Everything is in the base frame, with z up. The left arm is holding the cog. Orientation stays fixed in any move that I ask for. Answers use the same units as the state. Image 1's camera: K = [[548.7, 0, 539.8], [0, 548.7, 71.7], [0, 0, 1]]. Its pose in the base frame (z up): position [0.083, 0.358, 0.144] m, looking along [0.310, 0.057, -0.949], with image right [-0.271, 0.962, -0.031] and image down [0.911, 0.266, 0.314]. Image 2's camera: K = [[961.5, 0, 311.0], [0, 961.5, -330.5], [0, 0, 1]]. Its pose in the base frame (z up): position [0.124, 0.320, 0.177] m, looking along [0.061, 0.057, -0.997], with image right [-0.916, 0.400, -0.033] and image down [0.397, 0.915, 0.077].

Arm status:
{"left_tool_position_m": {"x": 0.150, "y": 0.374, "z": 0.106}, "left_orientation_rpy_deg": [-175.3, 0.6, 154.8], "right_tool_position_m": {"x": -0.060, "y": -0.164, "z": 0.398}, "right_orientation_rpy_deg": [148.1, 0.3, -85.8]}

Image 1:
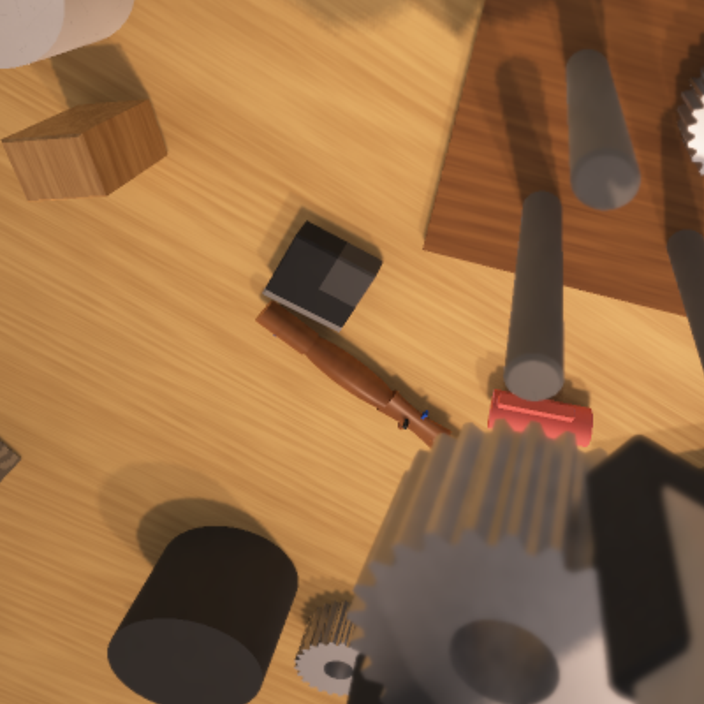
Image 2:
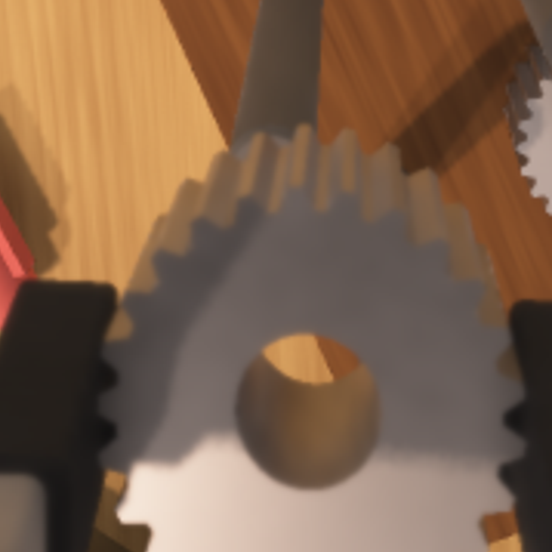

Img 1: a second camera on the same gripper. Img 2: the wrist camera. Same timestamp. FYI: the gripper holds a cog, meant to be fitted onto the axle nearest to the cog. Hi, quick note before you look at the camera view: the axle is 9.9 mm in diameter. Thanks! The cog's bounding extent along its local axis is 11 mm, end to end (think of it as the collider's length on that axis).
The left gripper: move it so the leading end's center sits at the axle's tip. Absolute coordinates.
{"x": 0.157, "y": 0.376, "z": 0.080}

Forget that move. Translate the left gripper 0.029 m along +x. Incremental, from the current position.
{"x": 0.029, "y": 0.000, "z": 0.000}

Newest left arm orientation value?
[-175.3, 0.6, 154.8]
